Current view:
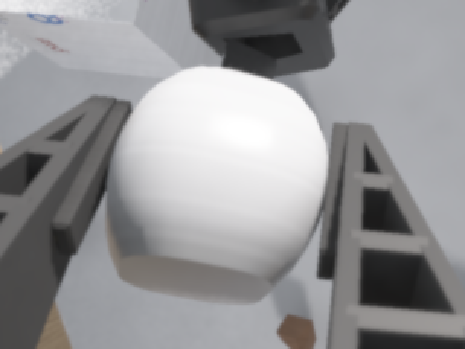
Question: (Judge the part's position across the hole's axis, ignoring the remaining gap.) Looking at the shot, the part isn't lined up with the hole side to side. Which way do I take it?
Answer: Right
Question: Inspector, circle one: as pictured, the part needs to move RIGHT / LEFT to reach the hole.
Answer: Right
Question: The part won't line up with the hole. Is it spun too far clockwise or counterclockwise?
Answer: It's spun 22° too far clockwise.
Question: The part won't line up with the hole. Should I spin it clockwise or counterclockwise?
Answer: Spin it 22° counterclockwise.
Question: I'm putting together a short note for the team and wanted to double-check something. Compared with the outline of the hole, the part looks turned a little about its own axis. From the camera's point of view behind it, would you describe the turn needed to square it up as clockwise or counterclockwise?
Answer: Counterclockwise
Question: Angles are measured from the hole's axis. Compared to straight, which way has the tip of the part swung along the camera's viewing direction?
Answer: Away from the camera
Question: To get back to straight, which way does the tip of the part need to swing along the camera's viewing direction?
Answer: Toward the camera
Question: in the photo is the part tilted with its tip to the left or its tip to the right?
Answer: right
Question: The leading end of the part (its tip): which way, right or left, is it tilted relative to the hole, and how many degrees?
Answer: Right, 18°
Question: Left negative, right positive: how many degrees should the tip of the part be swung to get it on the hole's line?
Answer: -18°
